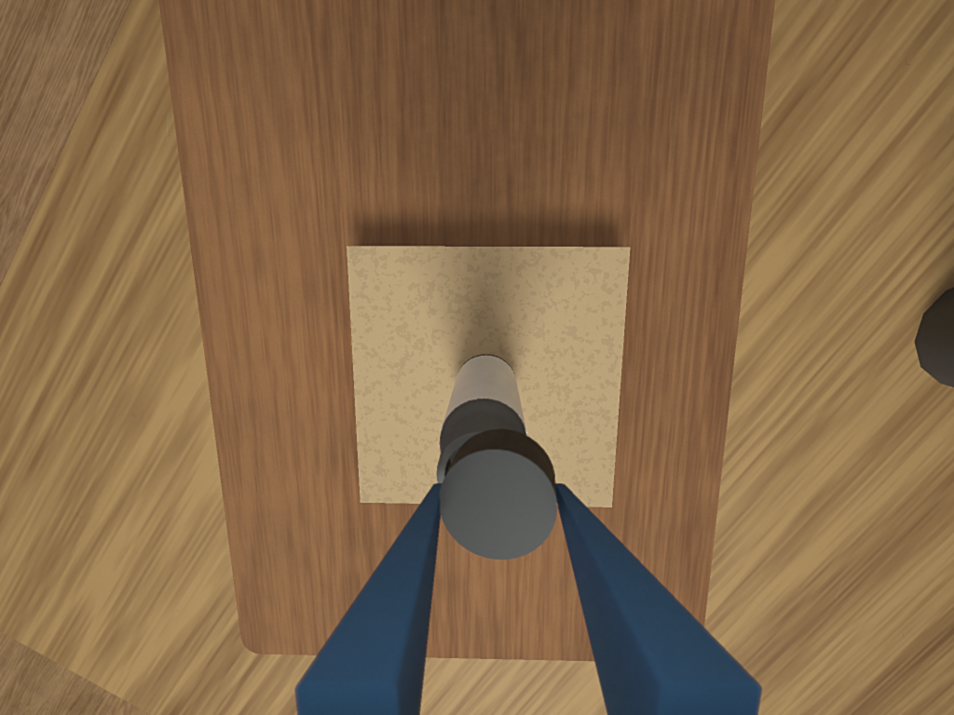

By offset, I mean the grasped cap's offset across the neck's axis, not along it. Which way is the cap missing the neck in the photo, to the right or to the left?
It's missing it to the right.
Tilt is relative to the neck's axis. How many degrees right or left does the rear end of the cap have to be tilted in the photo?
6° right.
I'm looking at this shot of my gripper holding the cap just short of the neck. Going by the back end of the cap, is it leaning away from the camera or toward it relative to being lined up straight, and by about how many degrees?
Toward the camera, 2°
